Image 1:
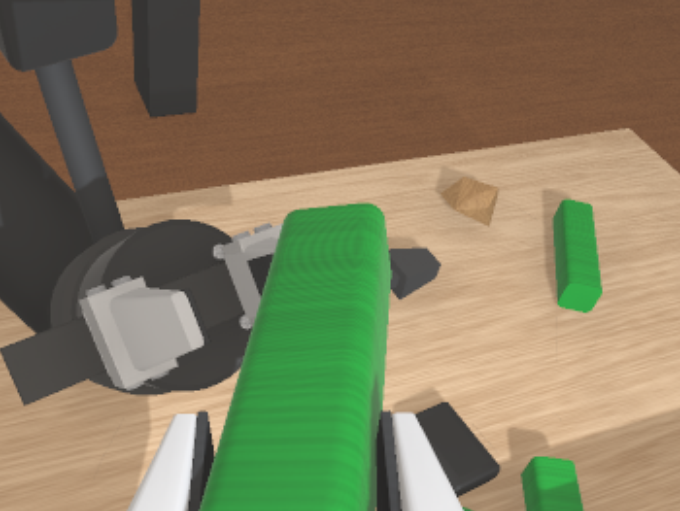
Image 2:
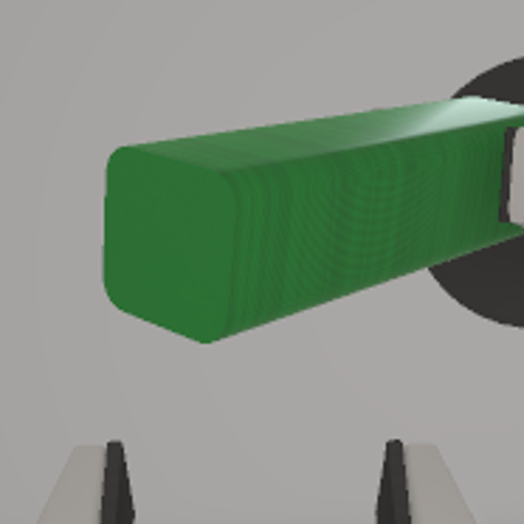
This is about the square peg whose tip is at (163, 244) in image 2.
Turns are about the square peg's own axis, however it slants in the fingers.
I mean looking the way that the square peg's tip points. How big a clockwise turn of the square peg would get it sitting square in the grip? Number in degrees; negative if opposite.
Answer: 10

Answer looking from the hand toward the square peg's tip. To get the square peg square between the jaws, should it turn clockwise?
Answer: Yes

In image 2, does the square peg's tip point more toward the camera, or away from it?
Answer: Toward

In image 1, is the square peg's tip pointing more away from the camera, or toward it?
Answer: Away

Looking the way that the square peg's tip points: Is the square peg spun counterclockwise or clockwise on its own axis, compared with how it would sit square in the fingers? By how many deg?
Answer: Counterclockwise, 10°
